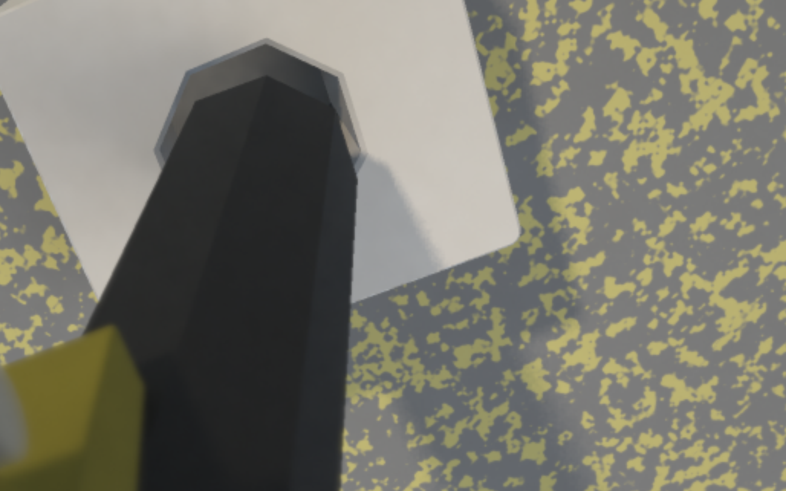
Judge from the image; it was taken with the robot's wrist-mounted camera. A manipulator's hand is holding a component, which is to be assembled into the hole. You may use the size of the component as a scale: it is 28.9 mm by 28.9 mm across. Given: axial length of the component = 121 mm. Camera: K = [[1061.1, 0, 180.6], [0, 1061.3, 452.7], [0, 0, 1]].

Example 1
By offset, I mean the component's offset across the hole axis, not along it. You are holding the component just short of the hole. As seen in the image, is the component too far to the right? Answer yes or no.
No
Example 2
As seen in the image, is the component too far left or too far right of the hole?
Too far left
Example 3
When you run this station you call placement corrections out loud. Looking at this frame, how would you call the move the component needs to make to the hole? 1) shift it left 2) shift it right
2
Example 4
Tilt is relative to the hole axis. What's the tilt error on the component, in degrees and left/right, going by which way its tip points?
8.9° right
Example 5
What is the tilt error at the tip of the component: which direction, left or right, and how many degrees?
Right, 8.9°
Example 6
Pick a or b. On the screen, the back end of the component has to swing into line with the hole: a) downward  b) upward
b
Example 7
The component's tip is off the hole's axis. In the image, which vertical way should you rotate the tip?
Down
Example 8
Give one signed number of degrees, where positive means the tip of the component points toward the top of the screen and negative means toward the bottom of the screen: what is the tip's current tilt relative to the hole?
5.6
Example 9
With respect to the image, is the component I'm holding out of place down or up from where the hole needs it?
up
